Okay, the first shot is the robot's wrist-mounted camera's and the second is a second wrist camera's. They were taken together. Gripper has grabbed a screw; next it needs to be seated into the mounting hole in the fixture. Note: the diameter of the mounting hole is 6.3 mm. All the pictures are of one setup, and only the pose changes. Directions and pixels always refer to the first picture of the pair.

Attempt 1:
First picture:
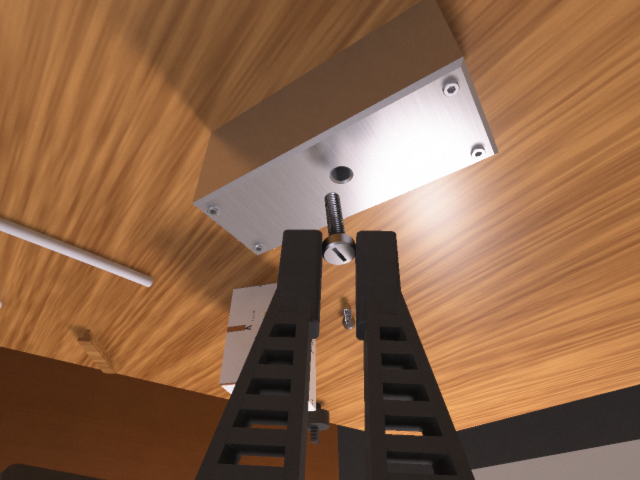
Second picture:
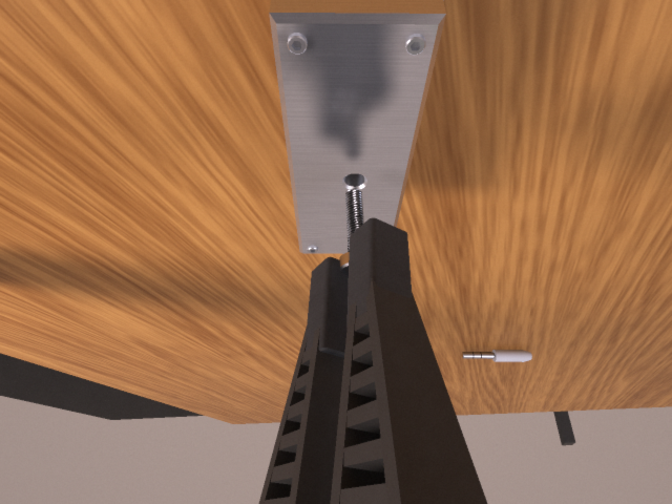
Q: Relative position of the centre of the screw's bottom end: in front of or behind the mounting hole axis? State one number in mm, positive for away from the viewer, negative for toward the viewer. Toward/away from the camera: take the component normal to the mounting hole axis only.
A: 2
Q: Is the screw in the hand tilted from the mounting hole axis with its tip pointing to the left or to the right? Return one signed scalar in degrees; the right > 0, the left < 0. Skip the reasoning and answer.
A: -4
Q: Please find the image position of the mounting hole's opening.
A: [341, 175]
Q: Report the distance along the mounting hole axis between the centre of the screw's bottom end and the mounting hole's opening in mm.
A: 8 mm

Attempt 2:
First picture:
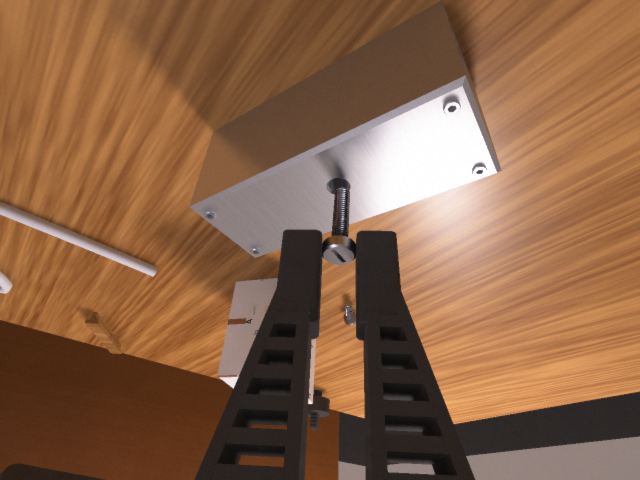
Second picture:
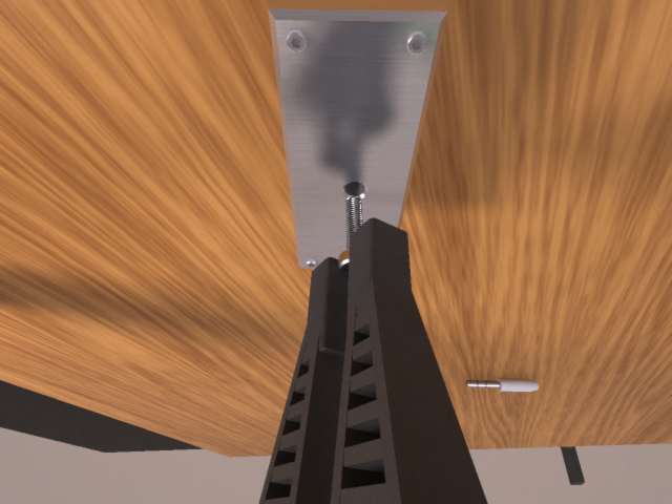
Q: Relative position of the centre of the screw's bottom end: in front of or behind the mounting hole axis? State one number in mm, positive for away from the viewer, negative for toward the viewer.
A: 0
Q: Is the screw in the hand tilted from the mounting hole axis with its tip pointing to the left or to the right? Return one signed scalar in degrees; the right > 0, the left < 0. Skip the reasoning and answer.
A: 2
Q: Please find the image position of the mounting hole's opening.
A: [338, 186]
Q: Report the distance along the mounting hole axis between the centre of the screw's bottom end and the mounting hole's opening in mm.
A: 3 mm

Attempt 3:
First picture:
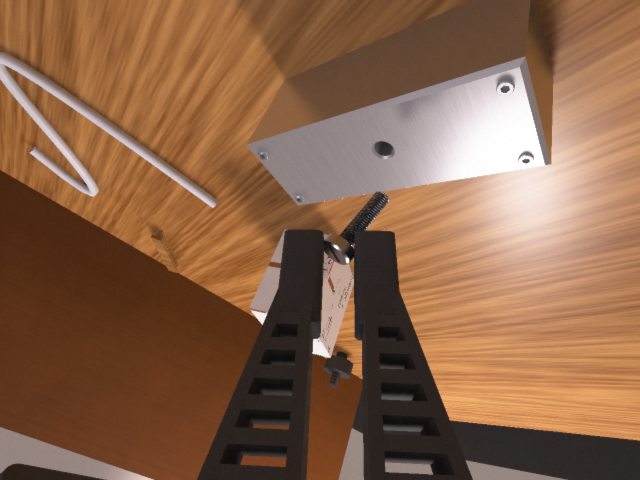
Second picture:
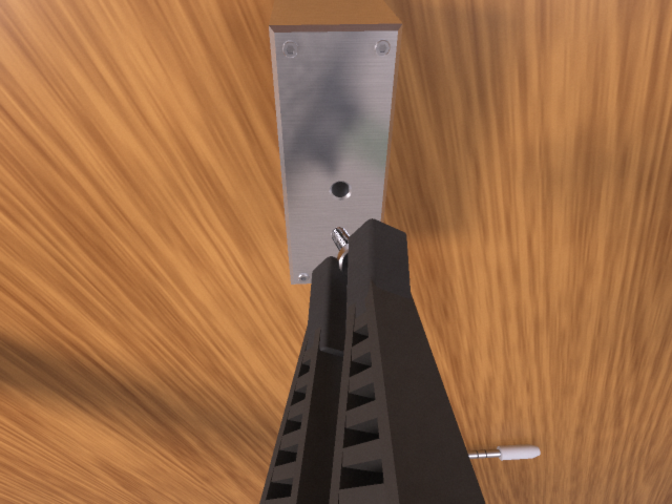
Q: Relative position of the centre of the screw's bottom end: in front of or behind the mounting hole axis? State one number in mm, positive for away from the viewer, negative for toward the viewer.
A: -1
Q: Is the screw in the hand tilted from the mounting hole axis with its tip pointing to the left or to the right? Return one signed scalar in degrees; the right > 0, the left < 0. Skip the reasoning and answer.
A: 19
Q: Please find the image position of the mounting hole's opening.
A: [383, 150]
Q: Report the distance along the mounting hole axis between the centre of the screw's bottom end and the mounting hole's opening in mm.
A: 19 mm

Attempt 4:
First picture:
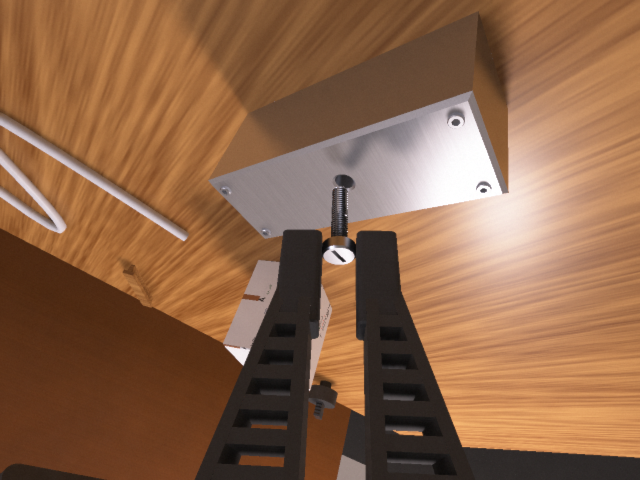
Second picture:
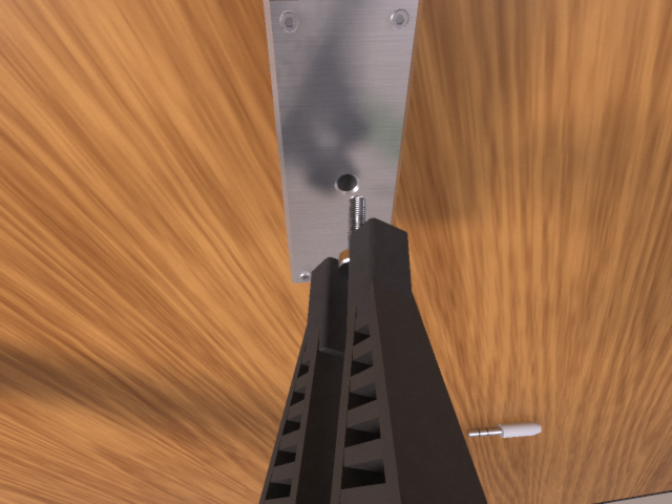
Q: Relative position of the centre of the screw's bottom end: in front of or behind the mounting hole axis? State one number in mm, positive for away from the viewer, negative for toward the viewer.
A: -3
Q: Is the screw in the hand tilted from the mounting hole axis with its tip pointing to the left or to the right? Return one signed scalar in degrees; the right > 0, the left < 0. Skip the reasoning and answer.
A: -12
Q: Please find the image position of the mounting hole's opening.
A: [343, 183]
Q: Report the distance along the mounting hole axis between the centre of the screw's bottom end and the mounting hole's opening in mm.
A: 6 mm
